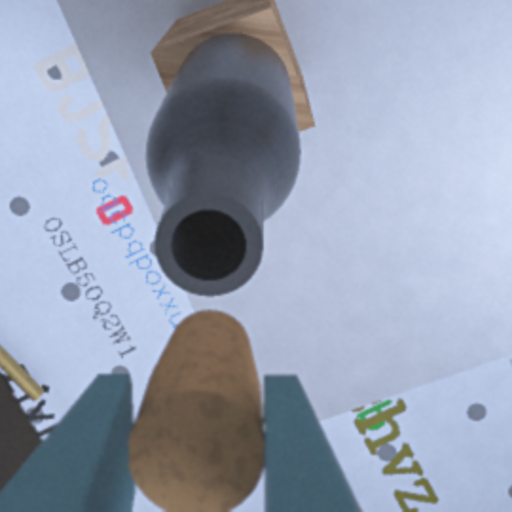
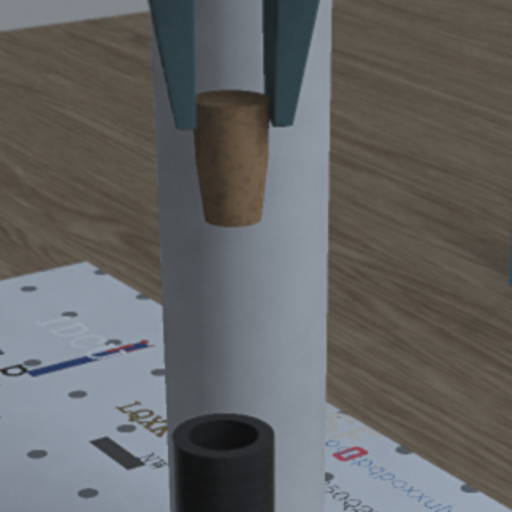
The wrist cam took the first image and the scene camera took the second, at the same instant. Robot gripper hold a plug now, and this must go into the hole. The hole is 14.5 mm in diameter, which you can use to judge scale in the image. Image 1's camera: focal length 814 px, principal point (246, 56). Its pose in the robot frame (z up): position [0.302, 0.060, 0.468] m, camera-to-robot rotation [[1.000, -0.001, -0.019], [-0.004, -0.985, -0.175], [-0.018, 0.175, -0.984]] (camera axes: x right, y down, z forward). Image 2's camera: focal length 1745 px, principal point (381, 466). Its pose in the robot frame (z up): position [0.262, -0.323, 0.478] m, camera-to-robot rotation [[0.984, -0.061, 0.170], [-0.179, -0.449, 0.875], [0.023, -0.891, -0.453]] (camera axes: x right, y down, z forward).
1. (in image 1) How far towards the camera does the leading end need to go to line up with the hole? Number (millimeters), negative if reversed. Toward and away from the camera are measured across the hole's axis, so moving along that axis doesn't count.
-4.6
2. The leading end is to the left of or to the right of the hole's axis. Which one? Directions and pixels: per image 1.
right
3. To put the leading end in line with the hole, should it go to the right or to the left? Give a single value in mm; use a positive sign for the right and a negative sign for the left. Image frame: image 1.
-2.4
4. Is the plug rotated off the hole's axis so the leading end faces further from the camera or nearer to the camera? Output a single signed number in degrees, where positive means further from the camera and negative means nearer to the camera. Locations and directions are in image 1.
3
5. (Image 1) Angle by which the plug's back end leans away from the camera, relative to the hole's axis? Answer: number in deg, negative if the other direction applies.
-3
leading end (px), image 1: (210, 348)
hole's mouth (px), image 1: (208, 245)
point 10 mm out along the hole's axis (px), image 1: (205, 268)
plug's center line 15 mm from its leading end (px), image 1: (202, 410)
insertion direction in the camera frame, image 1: [0.02, -0.18, 0.98]
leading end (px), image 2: (233, 219)
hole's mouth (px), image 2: (223, 434)
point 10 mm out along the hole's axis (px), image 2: (222, 390)
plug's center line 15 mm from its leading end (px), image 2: (231, 143)
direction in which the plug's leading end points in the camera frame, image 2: [-0.02, 0.91, 0.41]
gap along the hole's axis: 44.5 mm
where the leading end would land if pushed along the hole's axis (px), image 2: (236, 425)
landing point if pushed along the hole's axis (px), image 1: (224, 224)
